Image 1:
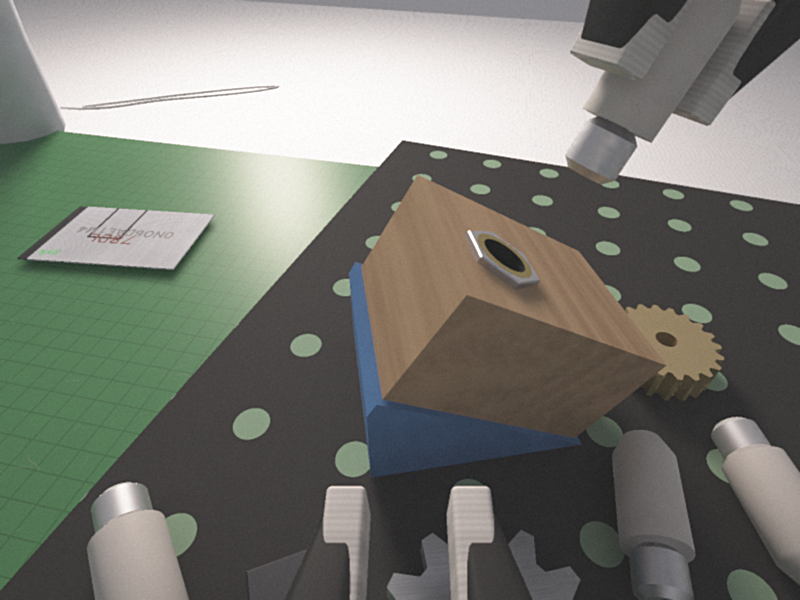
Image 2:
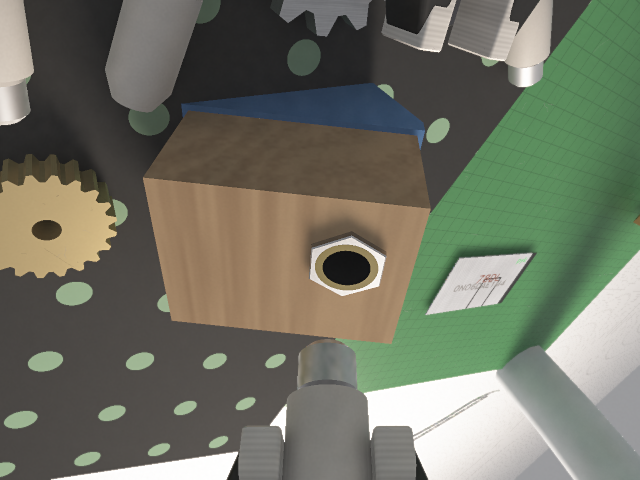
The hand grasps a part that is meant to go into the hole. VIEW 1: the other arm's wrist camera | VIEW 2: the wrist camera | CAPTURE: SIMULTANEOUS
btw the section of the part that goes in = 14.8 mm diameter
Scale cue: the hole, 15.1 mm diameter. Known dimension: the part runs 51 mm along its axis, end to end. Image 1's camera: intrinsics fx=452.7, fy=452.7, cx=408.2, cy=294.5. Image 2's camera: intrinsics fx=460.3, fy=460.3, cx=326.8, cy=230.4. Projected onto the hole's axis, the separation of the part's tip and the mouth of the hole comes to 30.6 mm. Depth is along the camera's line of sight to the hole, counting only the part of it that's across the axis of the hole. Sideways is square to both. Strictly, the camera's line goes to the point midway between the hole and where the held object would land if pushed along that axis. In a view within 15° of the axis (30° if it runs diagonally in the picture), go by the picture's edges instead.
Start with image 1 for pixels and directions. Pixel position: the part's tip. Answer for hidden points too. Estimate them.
(584, 175)

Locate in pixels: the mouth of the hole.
(504, 255)

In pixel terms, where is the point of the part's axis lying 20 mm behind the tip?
(631, 102)

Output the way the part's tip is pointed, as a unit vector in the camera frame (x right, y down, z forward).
[-0.41, 0.80, 0.44]

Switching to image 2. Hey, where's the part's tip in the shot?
(327, 349)

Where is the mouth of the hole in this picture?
(346, 268)

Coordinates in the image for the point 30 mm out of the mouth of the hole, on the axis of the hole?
(343, 348)

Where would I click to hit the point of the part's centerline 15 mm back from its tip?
(327, 405)

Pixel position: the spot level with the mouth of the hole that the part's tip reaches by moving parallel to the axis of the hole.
(333, 267)

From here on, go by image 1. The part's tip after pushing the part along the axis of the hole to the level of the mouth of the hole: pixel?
(514, 259)

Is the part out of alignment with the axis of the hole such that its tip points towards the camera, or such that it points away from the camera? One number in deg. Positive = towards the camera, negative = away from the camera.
3

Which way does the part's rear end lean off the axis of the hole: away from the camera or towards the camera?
Away

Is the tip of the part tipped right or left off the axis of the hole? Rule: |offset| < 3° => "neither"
Right

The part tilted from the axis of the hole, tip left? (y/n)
No

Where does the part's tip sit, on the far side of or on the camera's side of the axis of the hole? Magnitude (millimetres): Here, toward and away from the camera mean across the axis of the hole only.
2.8 mm to the far side

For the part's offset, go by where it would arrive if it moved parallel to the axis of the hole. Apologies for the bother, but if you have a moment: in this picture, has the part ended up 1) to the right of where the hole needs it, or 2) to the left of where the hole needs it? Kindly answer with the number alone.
1

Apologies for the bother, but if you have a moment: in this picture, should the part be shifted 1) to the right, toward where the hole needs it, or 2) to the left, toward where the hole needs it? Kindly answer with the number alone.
2
